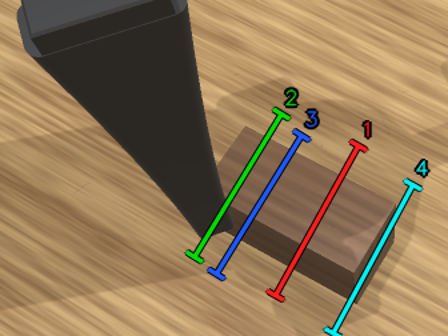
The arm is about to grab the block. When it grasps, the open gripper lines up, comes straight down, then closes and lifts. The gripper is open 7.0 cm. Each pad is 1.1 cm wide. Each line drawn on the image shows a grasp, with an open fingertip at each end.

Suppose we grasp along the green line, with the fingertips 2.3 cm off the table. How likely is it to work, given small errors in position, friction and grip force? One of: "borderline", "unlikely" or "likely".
likely
